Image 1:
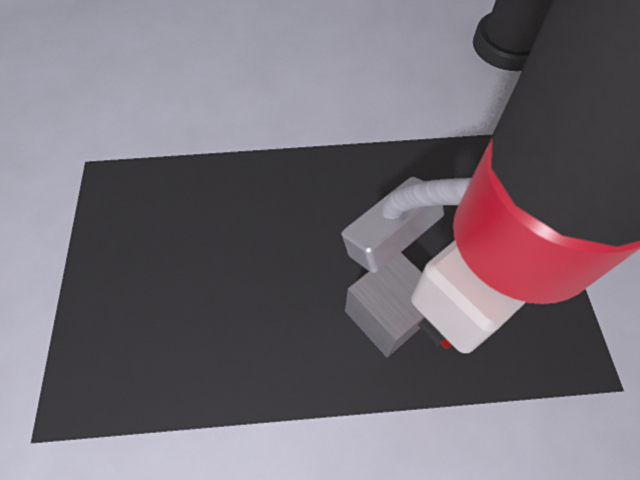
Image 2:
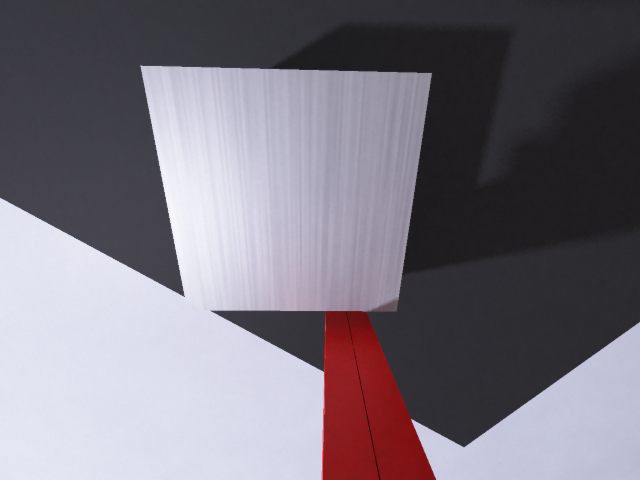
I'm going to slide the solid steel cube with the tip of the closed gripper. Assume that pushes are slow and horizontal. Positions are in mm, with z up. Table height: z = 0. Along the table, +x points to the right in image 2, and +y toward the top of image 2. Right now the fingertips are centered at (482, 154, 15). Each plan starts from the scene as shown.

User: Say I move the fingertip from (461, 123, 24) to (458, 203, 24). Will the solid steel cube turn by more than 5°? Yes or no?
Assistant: Yes

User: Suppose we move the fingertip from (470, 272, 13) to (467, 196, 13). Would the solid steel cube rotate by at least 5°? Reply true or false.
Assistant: false

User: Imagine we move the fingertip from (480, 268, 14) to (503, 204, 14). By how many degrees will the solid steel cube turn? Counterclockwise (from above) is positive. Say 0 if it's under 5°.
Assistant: -41
